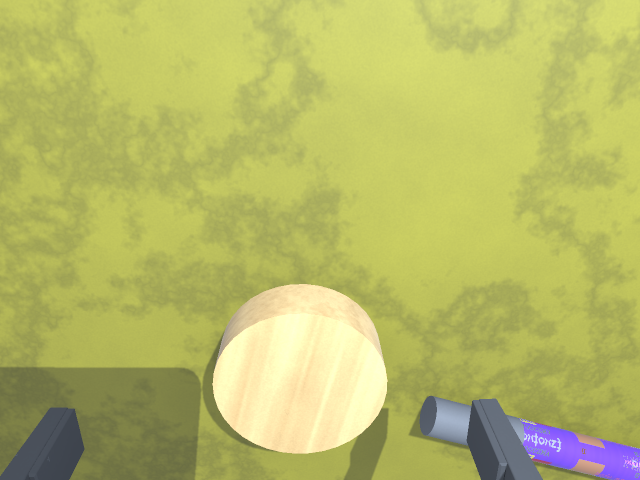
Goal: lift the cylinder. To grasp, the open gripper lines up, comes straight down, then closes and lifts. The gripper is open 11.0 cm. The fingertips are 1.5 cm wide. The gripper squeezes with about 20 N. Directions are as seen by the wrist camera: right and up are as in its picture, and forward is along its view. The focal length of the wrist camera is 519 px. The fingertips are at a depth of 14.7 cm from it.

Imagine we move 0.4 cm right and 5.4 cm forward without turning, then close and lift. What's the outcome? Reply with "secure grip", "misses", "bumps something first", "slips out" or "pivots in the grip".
secure grip

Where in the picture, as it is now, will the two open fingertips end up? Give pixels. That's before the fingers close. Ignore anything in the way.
(156, 377) and (440, 372)

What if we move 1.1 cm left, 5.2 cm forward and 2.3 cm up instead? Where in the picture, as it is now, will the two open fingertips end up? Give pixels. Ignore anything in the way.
(115, 317) and (402, 312)

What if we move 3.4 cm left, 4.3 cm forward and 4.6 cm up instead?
(42, 260) and (343, 256)

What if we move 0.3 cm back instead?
(75, 432) and (472, 424)

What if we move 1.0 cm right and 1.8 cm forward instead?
(137, 407) and (482, 400)

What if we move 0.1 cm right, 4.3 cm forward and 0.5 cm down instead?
(137, 400) and (438, 394)

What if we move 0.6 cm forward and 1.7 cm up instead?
(88, 363) and (462, 356)
